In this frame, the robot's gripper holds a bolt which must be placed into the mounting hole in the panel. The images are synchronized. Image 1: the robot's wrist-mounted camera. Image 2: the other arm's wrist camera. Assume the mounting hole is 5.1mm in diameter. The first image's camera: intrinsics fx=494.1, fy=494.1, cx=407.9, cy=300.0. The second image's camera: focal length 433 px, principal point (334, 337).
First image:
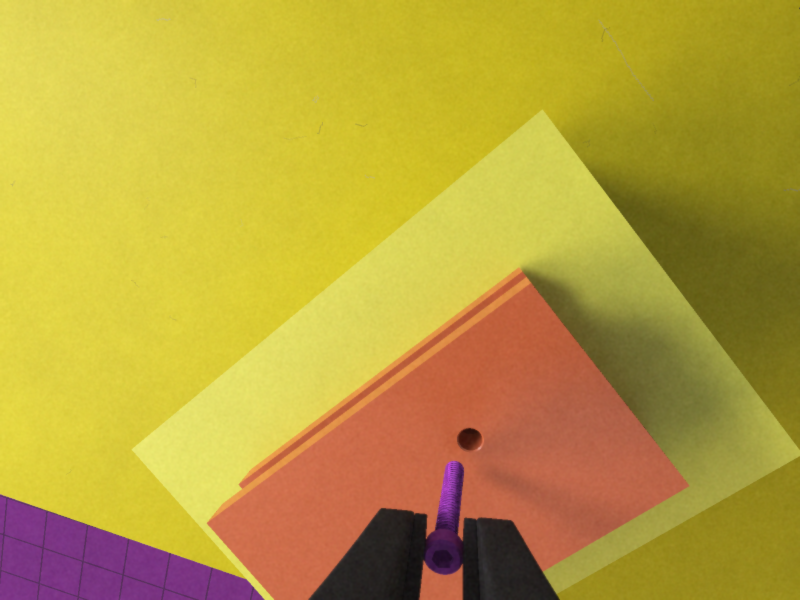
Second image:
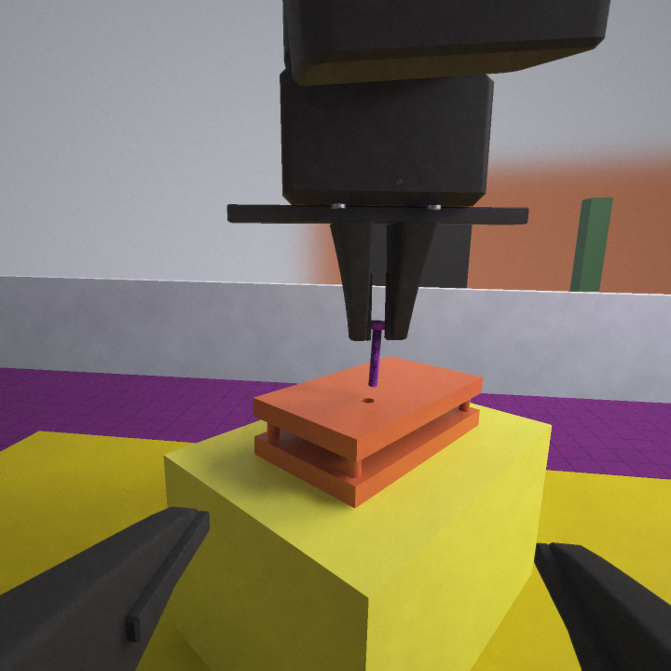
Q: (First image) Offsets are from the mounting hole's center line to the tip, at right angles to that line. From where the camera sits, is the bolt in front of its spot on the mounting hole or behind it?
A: behind

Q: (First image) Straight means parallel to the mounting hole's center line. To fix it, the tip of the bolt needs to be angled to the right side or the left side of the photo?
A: It needs to be angled to the left side.

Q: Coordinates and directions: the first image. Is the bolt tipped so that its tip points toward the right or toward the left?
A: Its tip points toward the right.

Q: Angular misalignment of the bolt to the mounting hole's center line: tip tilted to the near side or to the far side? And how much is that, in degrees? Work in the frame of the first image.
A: 0°

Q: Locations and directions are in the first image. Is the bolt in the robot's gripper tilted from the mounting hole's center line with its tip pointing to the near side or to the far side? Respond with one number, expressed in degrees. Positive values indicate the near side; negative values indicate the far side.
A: 0
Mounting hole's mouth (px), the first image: (470, 440)
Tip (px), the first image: (454, 469)
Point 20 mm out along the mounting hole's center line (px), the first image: (470, 493)
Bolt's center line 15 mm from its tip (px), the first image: (448, 513)
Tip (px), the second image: (372, 385)
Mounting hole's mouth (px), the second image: (367, 400)
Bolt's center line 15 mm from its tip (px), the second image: (375, 349)
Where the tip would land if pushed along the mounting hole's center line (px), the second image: (372, 396)
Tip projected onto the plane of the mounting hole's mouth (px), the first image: (455, 458)

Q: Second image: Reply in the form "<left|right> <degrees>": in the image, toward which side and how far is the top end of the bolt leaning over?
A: right 2

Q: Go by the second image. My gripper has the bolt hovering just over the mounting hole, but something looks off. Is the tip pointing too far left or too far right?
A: Too far left.

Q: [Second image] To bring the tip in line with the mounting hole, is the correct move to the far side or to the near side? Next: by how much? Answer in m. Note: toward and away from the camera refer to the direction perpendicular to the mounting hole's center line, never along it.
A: 0.005 m to the near side

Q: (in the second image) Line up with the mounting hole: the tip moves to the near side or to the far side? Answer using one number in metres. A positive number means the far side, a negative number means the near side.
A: -0.005
